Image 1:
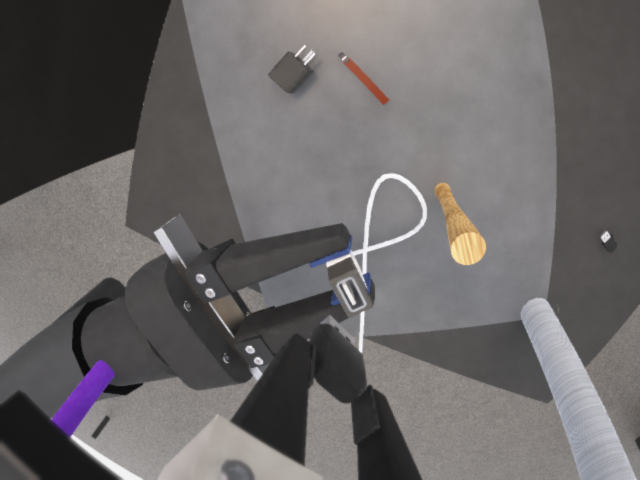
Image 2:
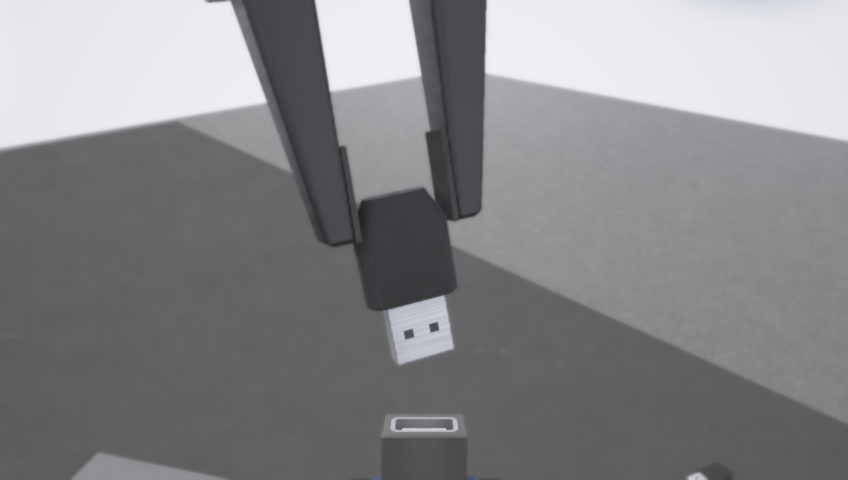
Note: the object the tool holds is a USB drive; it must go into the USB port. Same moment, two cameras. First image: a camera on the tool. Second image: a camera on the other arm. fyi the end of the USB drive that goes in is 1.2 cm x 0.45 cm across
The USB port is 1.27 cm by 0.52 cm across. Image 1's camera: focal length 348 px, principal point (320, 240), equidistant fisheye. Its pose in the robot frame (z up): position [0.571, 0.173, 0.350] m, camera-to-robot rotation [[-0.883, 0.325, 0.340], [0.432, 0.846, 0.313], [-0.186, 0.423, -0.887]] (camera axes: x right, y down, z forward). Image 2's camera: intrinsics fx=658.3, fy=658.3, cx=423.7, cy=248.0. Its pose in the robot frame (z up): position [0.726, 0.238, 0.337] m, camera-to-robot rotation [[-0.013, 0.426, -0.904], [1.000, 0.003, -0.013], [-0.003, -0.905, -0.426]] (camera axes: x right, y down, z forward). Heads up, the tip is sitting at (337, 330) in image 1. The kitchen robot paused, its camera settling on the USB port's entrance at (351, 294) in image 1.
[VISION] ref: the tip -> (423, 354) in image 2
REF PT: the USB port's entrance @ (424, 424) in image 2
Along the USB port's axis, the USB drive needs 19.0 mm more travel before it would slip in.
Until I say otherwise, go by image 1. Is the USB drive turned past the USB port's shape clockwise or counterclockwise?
counterclockwise

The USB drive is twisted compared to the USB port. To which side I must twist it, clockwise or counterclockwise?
Clockwise
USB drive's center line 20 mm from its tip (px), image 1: (337, 360)
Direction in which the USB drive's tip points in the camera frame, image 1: [0.05, -0.18, 0.98]
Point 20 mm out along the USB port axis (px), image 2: (424, 337)
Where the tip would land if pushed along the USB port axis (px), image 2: (423, 441)

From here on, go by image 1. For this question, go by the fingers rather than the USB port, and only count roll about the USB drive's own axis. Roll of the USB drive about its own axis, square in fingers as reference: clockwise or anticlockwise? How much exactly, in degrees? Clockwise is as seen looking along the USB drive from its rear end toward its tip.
6° clockwise
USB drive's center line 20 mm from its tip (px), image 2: (405, 259)
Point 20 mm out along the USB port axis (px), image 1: (358, 323)

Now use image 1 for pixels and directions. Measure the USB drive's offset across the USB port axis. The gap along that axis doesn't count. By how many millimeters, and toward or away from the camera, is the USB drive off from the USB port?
1.8 mm away from the camera.

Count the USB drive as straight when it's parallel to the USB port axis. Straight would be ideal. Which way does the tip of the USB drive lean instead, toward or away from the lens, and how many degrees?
Away from the lens, 10°

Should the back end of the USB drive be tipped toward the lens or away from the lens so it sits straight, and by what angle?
Away from the lens, 10°
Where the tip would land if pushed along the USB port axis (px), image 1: (333, 302)
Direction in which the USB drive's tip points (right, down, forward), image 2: [0.18, 0.96, 0.20]
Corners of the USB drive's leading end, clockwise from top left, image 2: (392, 359), (447, 343), (454, 349), (398, 365)
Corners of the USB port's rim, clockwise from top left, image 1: (338, 284), (351, 278), (364, 304), (352, 310)

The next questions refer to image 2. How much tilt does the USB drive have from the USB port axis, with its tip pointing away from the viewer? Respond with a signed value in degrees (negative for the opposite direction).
0

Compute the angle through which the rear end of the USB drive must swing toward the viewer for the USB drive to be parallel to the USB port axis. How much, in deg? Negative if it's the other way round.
0
